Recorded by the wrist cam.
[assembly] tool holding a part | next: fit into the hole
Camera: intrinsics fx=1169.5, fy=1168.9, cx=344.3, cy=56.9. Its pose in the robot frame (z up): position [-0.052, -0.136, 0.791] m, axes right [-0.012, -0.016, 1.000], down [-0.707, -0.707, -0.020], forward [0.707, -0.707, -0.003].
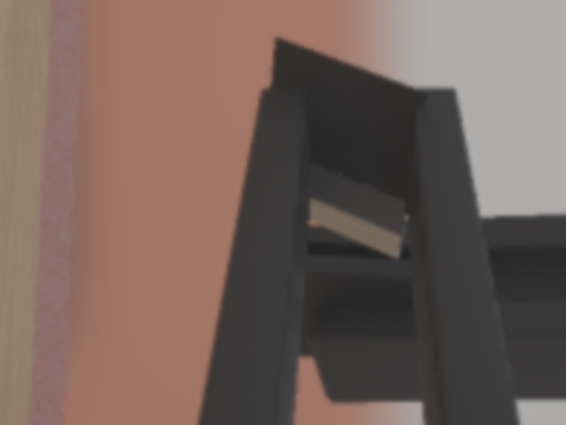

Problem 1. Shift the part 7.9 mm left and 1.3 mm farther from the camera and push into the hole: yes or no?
No. That move goes the wrong way. Tilt the part's rear end 7 deg left and 15 deg closer to the camera, pivoting on its leading end. Twist it 25 deg counterclockwise, as seen from its rear end. Move the part 7.9 mm right and 1.3 mm farther from the camera. Then push it straight in.
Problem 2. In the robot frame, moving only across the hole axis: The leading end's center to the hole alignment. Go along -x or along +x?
+x
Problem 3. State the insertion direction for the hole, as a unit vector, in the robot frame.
[0.00, -1.00, -0.01]
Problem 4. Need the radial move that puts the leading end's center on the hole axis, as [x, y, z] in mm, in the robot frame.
[1.2, -0.1, 8.0]
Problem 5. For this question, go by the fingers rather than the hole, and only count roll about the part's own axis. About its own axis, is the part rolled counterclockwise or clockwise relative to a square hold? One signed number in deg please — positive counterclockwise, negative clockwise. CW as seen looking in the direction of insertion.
-28
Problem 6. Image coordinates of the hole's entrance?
(381, 251)
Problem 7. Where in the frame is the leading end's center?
(328, 226)
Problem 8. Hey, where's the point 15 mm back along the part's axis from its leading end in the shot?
(339, 142)
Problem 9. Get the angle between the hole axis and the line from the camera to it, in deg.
36
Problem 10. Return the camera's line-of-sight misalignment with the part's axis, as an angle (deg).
52
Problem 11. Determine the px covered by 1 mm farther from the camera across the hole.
5.4
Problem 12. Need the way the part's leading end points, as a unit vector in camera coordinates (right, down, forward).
[-0.11, 0.86, 0.50]
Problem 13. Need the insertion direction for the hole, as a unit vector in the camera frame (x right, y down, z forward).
[0.01, 0.71, 0.71]
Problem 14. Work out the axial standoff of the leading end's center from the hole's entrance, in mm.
8.1
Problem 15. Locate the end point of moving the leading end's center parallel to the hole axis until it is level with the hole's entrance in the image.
(329, 258)
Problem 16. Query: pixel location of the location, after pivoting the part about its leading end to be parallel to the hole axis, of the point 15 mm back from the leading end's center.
(326, 160)
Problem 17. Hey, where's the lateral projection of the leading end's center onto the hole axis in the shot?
(382, 219)
